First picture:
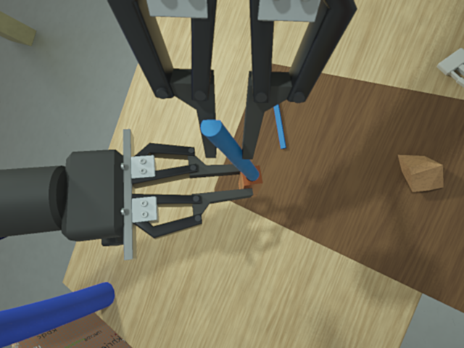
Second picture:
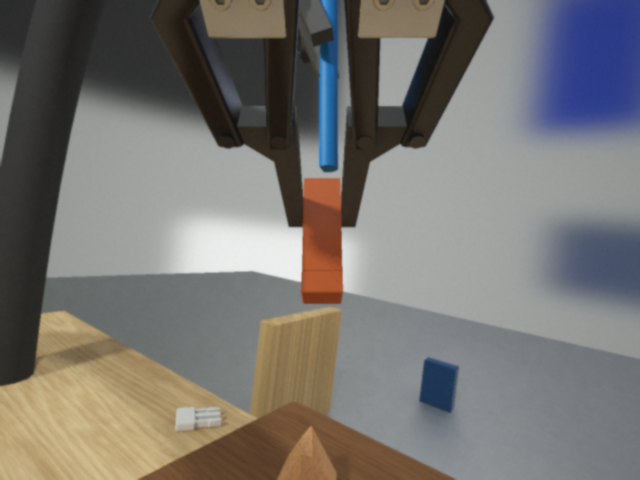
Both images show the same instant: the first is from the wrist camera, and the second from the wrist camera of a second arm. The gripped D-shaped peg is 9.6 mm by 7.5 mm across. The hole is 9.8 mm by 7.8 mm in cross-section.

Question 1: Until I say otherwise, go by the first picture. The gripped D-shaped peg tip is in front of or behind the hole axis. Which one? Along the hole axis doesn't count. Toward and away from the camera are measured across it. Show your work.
The first picture: leading end at (252, 174), hole at (251, 175)
The second picture: leading end at (327, 168), hole at (322, 188)
Let g be the gap along the axis, d the offset away from the first picture's camera, and s the offset to the right in the first picture
s ≈ 0.5 mm
In the first picture it looks 0.7 mm out along the axis: 0.31 g + 0.95 d = 0.7
In the second picture it looks 8.4 mm out along the axis: 0.83 g - 0.25 d - 0.5 s = 8.4
Solving: g = 9.7 mm, d = -2.4 mm
Final answer: in front

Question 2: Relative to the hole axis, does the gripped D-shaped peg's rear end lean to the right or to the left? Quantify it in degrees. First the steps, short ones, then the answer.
Leading end at (252, 174)
50 mm back along its center line: (234, 153)
If it were straight, that would be at (261, 148)
The difference has a component of 23.8 px to the left
At about 1.77 px/mm, that's 23.8 / 1.77 = 13.4 mm
Its rear end leans asin(13.4 / 50) = 16° that way, so its leading end points to the right
Final answer: left, 16°

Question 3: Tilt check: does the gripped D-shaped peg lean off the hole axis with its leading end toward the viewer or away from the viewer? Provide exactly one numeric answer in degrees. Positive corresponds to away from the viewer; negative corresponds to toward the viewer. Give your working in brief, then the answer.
Leading end at (252, 174)
50 mm back along its center line: (234, 153)
If it were straight, that would be at (261, 148)
The difference has a component of 11.4 px toward the viewer
At about 1.64 px/mm, that's 11.4 / 1.64 = 7.0 mm
Its rear end leans asin(7.0 / 50) = 8° that way, so its leading end points away from the viewer
Final answer: 8

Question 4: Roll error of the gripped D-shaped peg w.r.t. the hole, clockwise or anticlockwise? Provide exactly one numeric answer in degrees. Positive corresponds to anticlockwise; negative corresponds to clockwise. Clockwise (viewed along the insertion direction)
-15

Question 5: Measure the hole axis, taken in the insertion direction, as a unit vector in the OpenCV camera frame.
[-0.02, 0.31, 0.95]

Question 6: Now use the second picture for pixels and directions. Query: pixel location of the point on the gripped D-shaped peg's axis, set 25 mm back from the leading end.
(327, 115)

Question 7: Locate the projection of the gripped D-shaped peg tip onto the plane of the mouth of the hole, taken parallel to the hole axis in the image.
(327, 187)

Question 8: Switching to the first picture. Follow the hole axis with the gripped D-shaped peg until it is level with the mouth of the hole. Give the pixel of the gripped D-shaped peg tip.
(251, 178)
